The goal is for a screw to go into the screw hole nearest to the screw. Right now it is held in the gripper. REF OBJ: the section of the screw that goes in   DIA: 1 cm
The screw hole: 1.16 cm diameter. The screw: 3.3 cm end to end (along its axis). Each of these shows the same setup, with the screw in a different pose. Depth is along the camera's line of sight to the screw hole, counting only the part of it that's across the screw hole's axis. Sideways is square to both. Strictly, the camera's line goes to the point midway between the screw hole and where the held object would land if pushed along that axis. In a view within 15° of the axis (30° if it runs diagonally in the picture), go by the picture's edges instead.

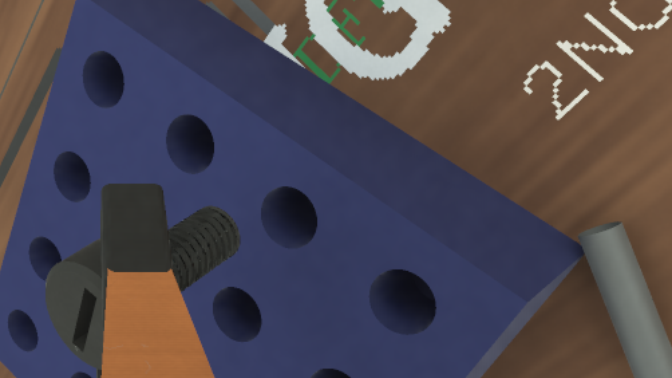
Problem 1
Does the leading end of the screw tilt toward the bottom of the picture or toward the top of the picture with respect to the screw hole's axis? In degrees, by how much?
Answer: Up, 7°

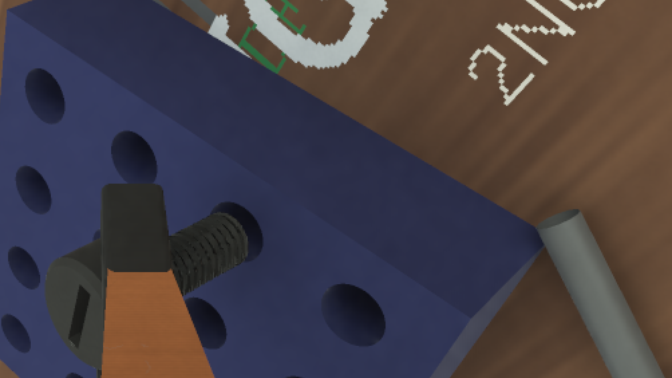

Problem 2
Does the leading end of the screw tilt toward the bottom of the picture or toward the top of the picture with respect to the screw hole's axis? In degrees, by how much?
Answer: Down, 5°

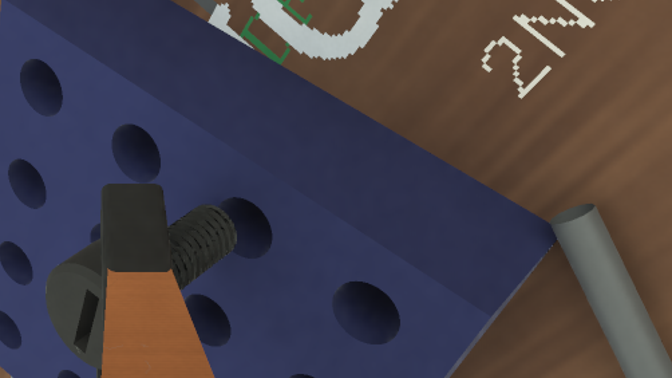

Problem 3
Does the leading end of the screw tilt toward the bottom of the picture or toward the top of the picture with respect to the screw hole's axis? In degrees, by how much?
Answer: 0°

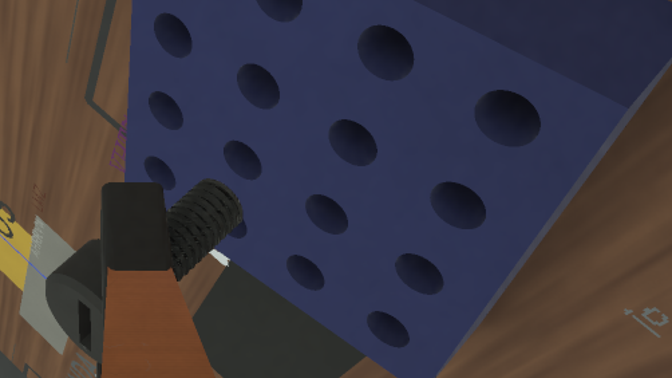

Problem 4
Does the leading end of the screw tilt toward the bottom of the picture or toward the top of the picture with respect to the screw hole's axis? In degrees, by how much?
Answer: 0°

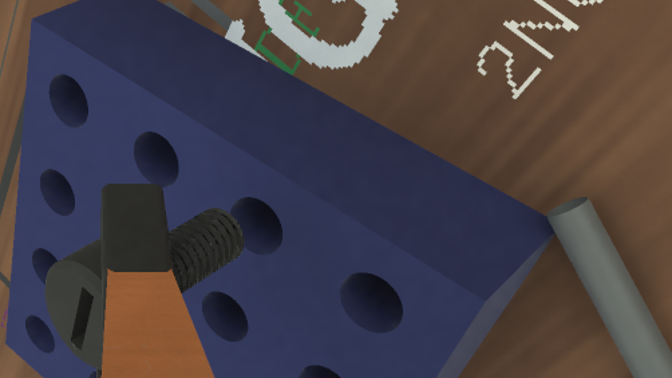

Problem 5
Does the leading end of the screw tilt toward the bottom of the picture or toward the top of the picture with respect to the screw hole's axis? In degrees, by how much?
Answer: Down, 2°
